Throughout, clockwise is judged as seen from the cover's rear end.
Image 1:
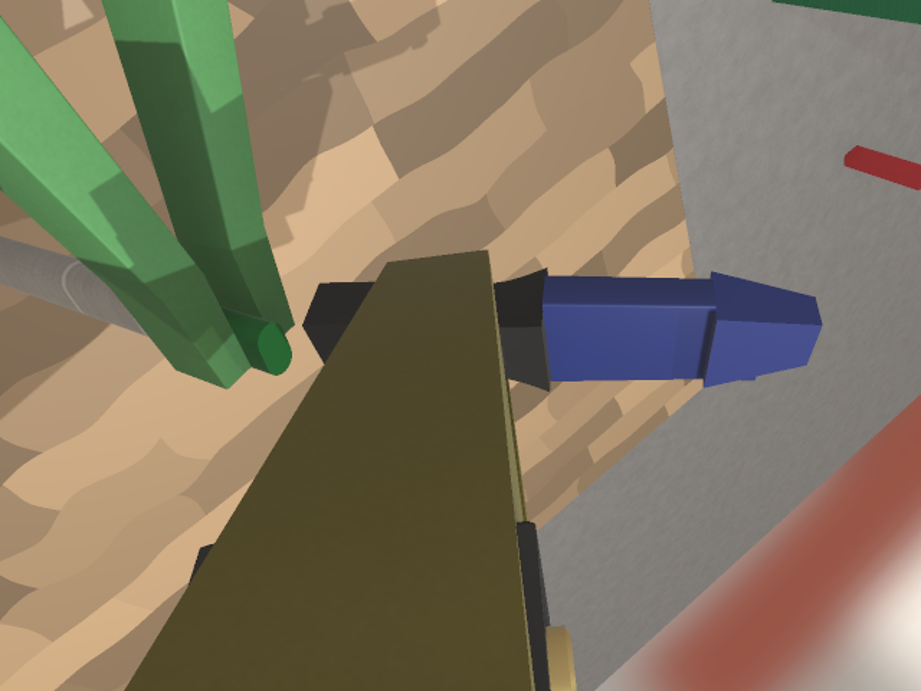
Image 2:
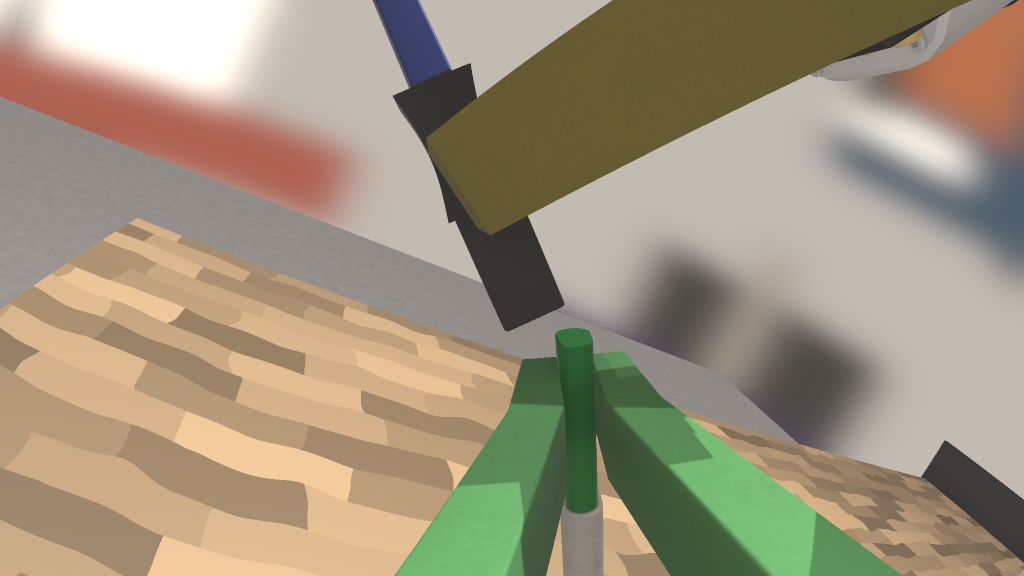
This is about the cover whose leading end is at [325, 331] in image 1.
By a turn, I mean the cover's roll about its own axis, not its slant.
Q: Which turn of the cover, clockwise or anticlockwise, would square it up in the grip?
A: clockwise
